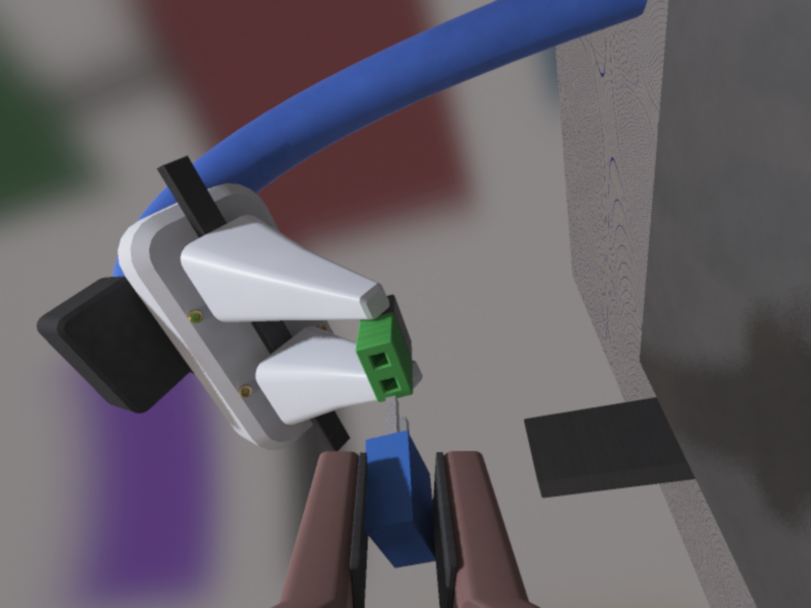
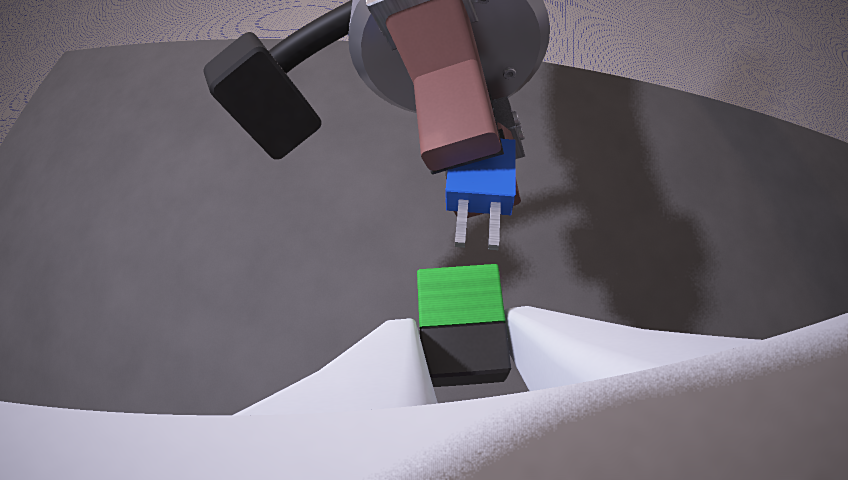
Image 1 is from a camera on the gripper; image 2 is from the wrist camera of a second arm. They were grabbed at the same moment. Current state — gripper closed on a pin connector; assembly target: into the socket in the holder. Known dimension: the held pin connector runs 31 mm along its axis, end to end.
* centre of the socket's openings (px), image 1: (384, 373)
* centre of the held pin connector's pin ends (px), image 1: (397, 410)
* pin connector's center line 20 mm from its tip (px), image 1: (400, 490)
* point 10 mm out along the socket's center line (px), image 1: (383, 401)
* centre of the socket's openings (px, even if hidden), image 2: (457, 275)
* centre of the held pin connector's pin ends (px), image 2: (476, 246)
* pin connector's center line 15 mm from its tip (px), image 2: (480, 194)
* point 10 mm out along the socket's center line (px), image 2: (454, 237)
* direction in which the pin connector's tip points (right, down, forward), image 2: [-0.12, 0.86, -0.49]
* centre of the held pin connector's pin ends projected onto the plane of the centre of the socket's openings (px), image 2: (480, 277)
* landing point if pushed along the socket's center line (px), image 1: (397, 387)
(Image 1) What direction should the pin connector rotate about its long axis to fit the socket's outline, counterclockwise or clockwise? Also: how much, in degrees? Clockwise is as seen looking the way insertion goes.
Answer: 1° clockwise
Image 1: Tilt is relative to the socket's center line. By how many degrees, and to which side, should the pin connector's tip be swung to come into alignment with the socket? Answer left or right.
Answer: 3 degrees, right
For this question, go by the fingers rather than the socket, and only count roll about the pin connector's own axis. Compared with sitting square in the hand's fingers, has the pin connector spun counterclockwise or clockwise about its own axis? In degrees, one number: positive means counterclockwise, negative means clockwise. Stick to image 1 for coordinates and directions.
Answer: 19
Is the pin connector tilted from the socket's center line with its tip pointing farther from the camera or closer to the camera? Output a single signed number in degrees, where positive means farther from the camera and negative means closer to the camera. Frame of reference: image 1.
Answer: -9
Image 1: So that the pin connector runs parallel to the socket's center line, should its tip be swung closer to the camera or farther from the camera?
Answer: farther
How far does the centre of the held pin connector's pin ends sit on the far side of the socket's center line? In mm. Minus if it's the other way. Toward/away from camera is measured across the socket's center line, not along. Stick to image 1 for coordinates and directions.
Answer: 4.3
